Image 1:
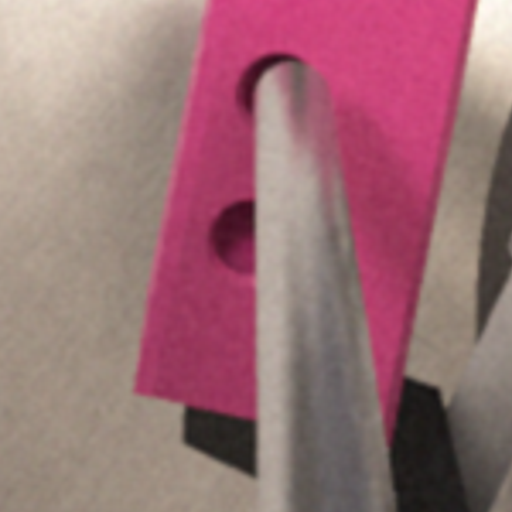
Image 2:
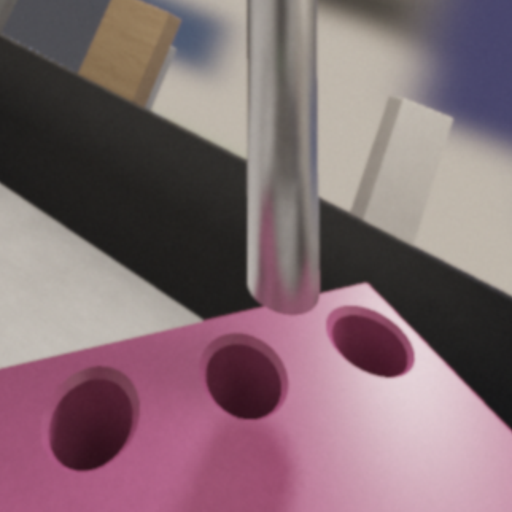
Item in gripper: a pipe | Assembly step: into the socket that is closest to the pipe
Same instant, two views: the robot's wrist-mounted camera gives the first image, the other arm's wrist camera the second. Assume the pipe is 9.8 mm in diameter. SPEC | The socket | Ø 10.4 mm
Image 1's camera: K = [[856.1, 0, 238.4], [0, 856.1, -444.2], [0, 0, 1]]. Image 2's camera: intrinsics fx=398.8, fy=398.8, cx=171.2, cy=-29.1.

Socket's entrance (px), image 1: (279, 95)
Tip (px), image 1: (293, 101)
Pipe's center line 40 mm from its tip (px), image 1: (319, 423)
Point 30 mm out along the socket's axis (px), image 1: (290, 279)
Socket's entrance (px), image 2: (242, 372)
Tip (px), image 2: (282, 286)
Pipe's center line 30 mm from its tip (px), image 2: (281, 75)
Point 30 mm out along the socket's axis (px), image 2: (241, 154)
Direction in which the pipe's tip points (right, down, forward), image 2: [0.00, 1.00, -0.01]
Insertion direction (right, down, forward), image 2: [0.00, 1.00, -0.01]
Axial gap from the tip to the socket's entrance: 10.7 mm
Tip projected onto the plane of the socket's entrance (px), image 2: (283, 362)
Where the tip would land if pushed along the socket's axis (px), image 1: (289, 52)
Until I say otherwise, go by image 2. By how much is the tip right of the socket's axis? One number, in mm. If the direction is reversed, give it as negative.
5.6
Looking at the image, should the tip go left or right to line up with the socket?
Left
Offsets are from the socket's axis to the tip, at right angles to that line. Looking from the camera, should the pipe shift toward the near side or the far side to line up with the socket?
Near side
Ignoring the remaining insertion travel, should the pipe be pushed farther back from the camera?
No.
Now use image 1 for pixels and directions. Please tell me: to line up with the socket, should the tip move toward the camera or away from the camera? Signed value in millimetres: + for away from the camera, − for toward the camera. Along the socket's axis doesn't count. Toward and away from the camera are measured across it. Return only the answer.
5.9
